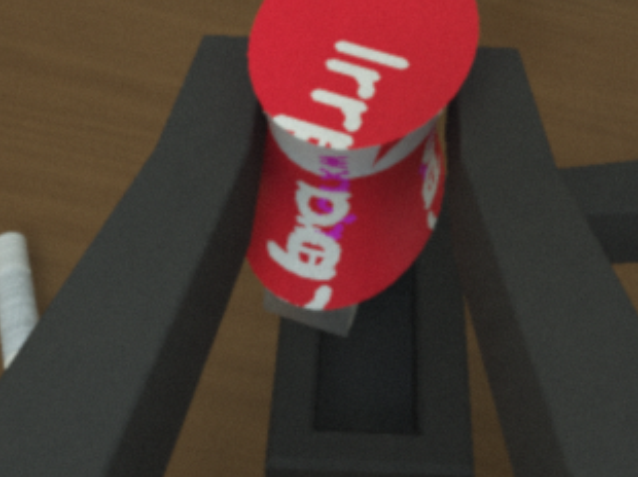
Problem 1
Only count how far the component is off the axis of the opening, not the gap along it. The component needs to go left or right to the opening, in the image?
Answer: Right

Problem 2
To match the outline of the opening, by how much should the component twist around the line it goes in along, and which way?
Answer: Anticlockwise, 15°.

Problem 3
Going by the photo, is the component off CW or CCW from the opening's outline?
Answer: It's off 15° CW.

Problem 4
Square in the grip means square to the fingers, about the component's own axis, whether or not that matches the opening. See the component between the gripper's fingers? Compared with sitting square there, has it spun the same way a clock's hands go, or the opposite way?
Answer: It has spun the same way as a clock's hands, by 15°.

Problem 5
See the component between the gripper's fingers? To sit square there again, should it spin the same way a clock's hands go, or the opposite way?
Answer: It should spin the opposite way to a clock's hands, by 15°.

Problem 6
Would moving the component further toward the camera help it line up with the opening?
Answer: Yes

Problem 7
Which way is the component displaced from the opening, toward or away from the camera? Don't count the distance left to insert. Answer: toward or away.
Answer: away

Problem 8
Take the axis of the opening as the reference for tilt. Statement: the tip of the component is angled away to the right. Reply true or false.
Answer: false
